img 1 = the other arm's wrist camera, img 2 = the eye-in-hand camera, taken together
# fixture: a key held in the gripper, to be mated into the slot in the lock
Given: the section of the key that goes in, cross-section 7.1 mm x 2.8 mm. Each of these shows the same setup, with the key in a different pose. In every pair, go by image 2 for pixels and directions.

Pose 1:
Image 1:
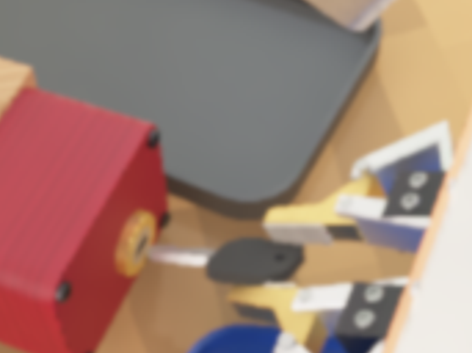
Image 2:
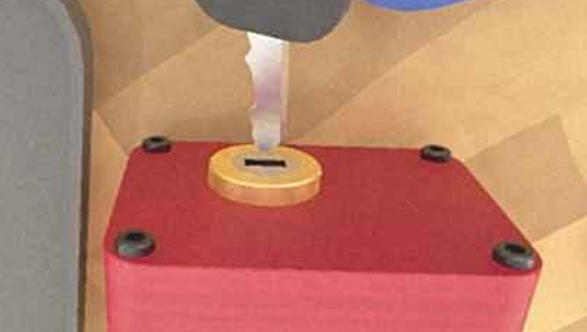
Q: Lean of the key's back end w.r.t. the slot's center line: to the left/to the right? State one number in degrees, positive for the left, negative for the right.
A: +3

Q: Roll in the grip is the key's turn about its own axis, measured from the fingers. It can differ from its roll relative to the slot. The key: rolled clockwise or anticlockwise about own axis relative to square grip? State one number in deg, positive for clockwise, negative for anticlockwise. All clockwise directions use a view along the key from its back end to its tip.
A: +29

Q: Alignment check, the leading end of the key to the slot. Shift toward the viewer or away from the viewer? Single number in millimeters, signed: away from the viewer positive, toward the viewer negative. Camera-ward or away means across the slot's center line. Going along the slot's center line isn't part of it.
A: -1.7

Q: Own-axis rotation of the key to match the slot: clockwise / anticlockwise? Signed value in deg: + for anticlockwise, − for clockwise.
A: +30

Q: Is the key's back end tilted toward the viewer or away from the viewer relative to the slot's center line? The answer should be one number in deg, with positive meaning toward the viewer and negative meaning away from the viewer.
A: +17

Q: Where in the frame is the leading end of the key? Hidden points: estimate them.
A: (265, 146)

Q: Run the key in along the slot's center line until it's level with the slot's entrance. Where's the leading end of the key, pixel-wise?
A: (264, 159)

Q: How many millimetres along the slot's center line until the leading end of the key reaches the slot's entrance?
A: 2.6 mm

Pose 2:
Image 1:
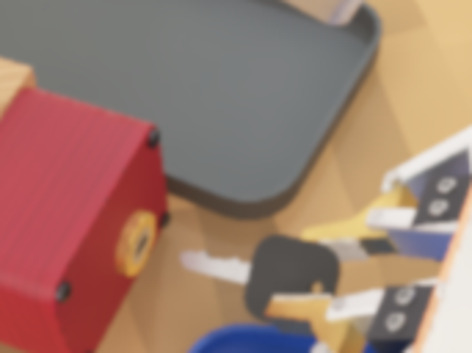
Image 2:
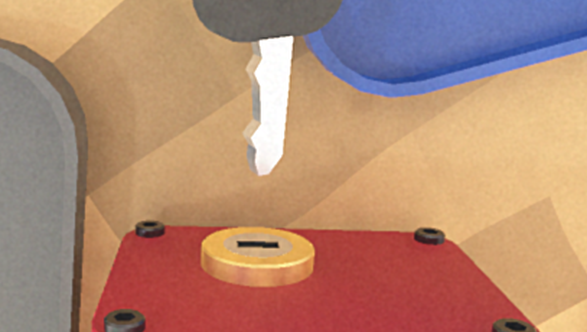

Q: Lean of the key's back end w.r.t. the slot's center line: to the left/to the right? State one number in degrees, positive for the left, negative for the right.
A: -1

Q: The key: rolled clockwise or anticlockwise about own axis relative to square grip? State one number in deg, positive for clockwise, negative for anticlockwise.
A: -32

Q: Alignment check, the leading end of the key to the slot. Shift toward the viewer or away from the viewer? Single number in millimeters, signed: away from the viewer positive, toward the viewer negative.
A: +1.3

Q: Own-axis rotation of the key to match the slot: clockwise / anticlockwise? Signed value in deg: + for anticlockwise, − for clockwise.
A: -32

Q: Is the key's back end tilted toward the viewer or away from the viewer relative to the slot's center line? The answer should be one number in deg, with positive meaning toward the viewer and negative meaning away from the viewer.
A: +10

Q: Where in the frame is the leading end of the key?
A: (259, 171)

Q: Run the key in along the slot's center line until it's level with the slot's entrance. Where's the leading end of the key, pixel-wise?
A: (255, 247)

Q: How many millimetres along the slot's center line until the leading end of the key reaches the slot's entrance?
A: 14.4 mm

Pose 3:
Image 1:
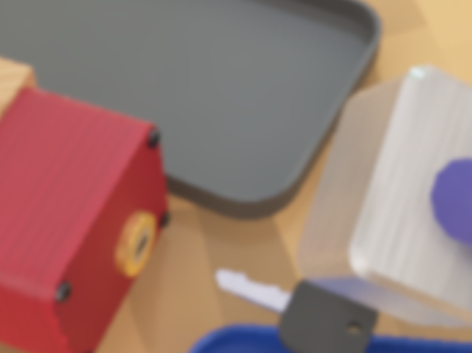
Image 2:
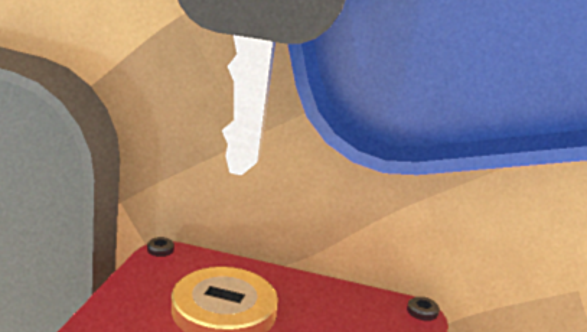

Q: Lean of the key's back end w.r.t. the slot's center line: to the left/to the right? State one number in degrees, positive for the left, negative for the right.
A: -3

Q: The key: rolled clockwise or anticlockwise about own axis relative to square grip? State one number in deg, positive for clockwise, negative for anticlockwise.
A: +17

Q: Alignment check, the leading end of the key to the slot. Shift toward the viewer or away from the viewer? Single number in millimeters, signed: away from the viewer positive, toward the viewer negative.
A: +0.5

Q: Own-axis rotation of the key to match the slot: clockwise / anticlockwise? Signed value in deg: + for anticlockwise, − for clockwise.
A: -4

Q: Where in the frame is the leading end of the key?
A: (237, 170)

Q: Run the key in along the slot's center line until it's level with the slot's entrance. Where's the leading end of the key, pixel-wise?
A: (230, 296)

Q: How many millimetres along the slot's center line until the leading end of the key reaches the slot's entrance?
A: 27.4 mm

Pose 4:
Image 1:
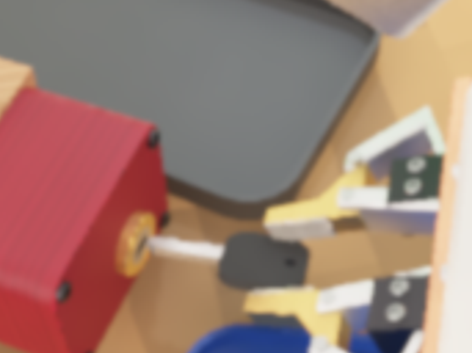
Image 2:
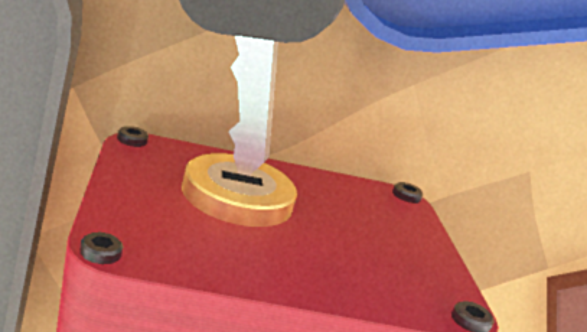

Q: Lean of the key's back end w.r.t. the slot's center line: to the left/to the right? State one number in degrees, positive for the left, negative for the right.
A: +10

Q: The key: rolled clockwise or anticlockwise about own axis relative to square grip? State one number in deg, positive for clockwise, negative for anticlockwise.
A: +23

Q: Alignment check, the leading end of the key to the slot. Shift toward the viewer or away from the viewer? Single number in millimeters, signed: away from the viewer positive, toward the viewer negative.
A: +3.2

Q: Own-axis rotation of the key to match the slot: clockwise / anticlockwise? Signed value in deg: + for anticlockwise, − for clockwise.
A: +23

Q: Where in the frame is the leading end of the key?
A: (246, 171)

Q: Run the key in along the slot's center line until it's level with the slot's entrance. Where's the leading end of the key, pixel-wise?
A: (242, 186)

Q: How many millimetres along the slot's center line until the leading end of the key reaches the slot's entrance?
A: 3.0 mm
